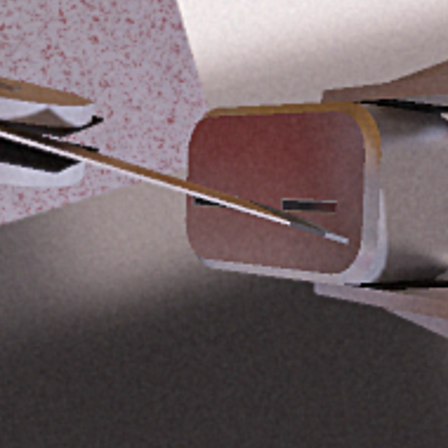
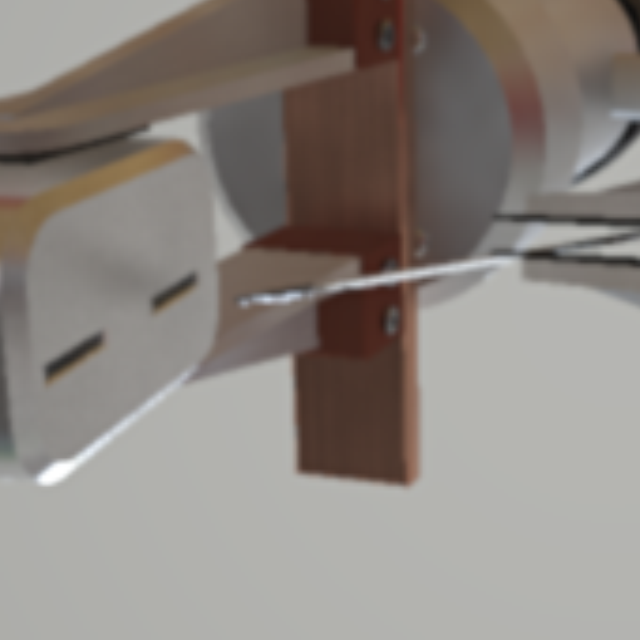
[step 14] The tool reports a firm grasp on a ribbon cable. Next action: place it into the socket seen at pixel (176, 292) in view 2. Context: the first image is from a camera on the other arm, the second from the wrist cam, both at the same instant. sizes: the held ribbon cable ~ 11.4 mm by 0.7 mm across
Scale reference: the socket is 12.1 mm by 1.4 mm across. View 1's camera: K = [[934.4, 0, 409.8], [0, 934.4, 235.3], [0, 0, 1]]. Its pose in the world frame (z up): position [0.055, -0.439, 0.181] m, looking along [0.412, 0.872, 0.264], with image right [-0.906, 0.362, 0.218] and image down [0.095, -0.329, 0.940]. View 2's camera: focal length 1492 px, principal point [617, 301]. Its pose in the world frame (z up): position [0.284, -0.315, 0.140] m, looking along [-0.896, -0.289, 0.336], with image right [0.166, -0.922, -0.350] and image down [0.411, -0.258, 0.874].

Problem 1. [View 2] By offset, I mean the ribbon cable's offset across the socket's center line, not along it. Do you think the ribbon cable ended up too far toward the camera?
No
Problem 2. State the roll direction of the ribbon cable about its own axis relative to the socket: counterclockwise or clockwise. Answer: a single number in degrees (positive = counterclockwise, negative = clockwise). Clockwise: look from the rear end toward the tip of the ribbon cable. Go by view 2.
-14
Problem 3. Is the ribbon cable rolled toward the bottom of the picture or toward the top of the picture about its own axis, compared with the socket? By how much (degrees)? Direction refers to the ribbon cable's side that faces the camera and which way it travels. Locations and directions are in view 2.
14 degrees up
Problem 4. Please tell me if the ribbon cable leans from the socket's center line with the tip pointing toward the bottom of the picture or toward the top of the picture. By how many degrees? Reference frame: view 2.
11 degrees down
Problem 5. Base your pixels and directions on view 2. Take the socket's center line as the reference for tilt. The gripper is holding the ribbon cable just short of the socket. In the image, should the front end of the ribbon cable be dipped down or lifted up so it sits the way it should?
up
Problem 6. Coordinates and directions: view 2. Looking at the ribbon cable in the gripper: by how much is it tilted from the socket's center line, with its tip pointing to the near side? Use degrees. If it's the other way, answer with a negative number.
-11
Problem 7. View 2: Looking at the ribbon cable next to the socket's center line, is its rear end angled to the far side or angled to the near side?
near side
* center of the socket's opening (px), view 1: [307, 206]
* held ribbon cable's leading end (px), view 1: [325, 230]
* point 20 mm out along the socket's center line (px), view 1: [199, 203]
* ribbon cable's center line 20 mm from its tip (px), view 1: [204, 192]
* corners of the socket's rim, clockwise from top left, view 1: [281, 200], [335, 202], [334, 212], [281, 209]
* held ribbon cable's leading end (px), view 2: [260, 298]
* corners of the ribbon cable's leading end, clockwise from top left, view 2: [233, 297], [283, 293], [284, 299], [234, 303]
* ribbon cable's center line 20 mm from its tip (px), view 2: [414, 272]
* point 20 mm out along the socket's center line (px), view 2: [351, 302]
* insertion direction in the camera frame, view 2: [-0.99, -0.06, 0.11]
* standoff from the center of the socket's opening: 5.7 mm
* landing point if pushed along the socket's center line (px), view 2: [213, 295]
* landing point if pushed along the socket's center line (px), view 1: [354, 230]
